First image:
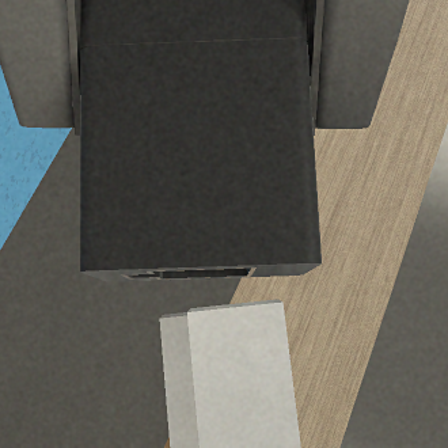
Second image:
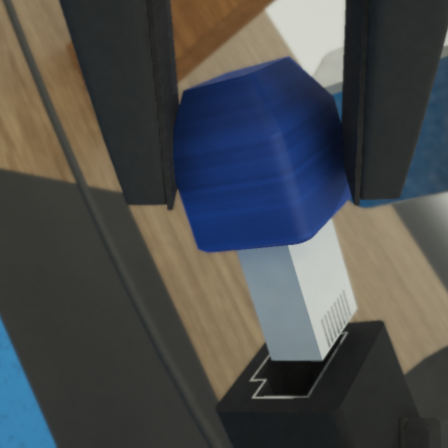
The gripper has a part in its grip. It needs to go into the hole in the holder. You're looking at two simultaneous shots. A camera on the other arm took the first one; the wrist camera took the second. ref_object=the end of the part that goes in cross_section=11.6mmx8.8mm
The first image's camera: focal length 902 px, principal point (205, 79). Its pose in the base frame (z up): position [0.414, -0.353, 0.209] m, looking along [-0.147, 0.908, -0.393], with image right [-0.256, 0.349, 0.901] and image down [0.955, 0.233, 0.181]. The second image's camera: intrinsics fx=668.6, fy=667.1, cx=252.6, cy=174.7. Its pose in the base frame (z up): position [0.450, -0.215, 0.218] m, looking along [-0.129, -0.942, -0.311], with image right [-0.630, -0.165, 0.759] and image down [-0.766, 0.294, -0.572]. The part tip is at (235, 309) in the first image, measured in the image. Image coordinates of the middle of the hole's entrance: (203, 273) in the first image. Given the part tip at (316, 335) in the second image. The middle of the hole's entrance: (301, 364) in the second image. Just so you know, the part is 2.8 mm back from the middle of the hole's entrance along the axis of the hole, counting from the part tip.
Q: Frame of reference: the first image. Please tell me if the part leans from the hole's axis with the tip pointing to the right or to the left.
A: left
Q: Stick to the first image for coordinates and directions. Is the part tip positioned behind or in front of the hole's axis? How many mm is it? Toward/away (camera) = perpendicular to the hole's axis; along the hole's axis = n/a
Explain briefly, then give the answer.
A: The first image: tip at (235, 309), hole at (203, 273)
The second image: tip at (316, 335), hole at (301, 364)
Let g be the gap along the axis, d the offset away from the first image's camera, and s the offset to the right in the first image
s ≈ 2.4 mm
In the first image it looks 2.7 mm out along the axis: 1.0 g + 0.05 d = 2.7
In the second image it looks 3.0 mm across the axis (right is positive): -0.61 d + 0.8 s = 3.0
Solving: g = 2.8 mm, d = -1.8 mm
=> 1.8 mm in front
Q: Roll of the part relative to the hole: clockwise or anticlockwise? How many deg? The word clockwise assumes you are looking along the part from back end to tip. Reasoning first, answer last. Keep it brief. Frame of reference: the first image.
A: Across its tip, its midline runs from (177, 315) to (294, 302)
Matched to the hole, that would run from (176, 315) to (294, 302)
So it's rolled about 1° anticlockwise
=> 1 deg anticlockwise
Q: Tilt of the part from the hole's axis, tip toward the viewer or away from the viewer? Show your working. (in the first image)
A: If it were straight, the part would be seen about 89° from end-on
It's seen about 86° from end-on
Its back end leans 89 - 86 = 3° toward the viewer, so its tip points away from the viewer
=> away
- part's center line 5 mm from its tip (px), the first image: (243, 379)
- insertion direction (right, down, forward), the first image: [-0.03, -0.96, 0.26]
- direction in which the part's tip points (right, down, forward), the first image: [-0.10, -0.95, 0.31]
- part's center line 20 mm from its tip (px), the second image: (269, 180)
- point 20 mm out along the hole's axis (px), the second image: (240, 217)
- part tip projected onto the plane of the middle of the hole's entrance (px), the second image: (324, 354)
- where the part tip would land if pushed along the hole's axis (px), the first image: (234, 271)
